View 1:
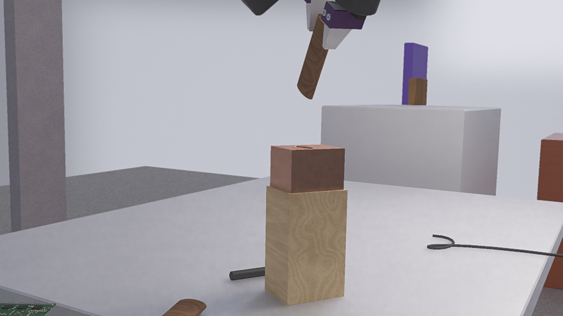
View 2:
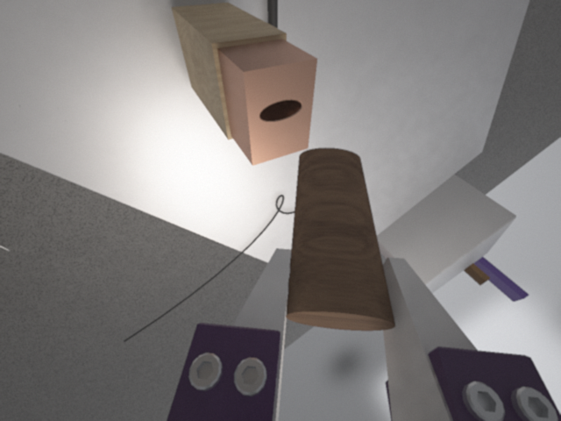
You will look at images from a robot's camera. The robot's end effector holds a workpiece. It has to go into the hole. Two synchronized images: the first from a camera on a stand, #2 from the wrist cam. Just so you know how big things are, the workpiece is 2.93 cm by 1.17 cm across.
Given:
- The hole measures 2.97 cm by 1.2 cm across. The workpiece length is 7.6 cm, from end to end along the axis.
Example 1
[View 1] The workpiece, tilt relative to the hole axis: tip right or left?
left

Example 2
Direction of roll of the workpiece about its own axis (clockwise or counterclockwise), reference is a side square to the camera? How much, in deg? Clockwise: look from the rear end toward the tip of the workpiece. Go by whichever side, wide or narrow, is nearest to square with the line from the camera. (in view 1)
counterclockwise, 34 deg

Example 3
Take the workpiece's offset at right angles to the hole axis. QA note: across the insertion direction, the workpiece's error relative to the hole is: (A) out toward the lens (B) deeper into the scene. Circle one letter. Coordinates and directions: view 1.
A

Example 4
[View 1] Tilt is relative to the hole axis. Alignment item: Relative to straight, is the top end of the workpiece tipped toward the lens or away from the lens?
The top end is tipped 31° toward the lens.
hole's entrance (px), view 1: (303, 147)
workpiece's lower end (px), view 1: (304, 91)
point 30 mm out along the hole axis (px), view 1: (304, 117)
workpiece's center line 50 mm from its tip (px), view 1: (318, 46)
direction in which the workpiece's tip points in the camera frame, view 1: [-0.24, 0.77, 0.60]
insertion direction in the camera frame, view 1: [-0.02, 0.99, 0.11]
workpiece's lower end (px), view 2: (329, 158)
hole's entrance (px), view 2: (281, 110)
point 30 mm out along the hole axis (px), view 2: (307, 134)
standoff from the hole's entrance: 56 mm
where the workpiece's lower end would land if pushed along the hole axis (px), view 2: (275, 108)
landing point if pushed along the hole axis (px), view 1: (303, 147)
